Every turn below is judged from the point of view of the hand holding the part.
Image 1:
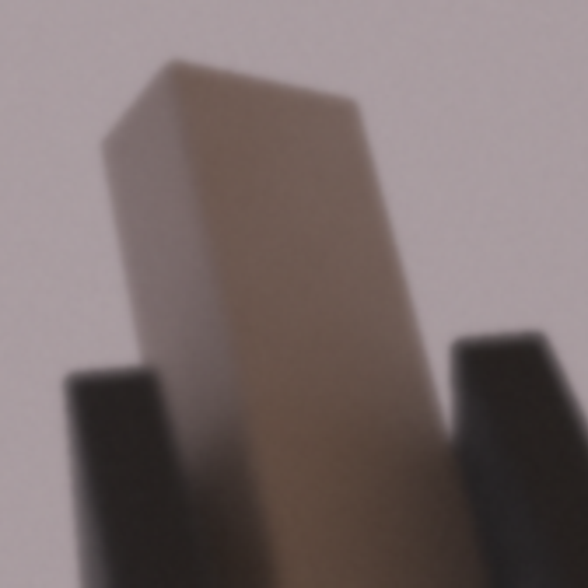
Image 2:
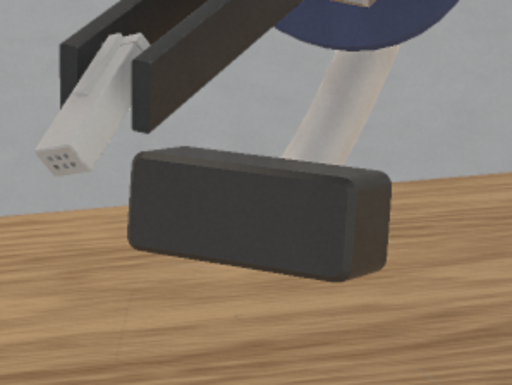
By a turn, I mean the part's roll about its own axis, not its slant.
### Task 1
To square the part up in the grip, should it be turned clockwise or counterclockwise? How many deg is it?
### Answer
28 deg counterclockwise
